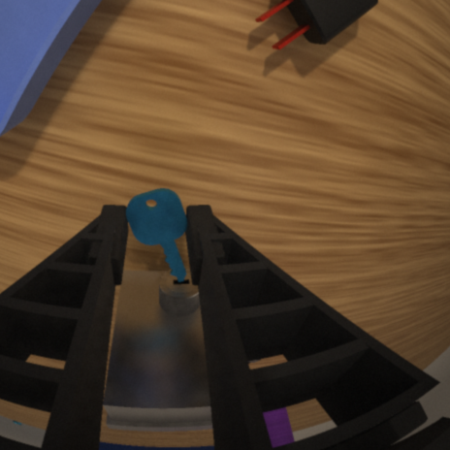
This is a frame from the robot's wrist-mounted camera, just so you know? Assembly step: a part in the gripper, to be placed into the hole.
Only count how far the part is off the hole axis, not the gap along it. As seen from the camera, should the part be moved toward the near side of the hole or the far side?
far
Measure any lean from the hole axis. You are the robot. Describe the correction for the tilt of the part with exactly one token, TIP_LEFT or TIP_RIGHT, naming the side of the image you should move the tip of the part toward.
TIP_LEFT
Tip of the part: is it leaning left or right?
Right.
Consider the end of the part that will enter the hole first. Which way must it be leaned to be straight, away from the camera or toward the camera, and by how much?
Away from the camera, 9°
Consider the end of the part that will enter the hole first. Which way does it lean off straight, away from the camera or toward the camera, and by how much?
Toward the camera, 9°
